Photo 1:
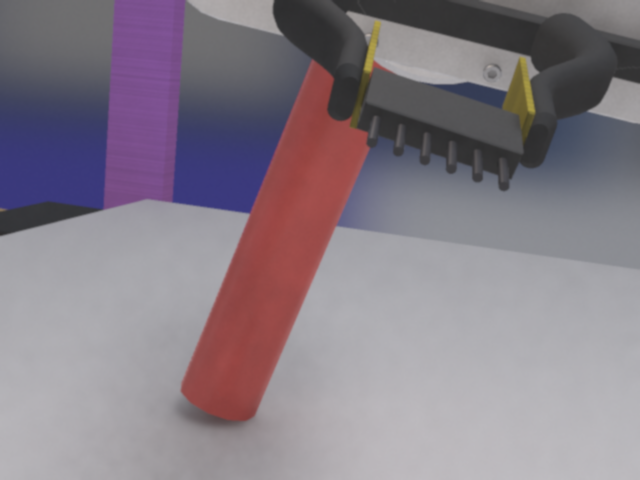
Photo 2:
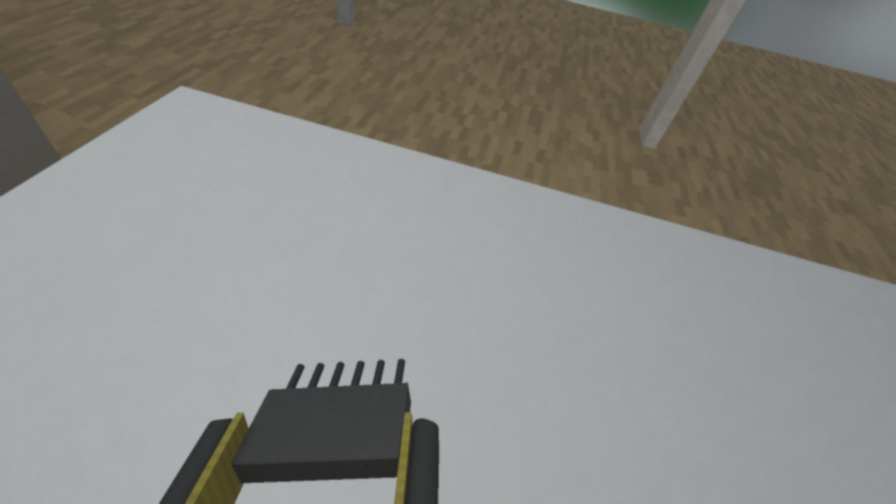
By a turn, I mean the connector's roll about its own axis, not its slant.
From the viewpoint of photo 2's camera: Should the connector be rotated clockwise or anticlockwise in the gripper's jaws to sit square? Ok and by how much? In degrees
4 degrees clockwise
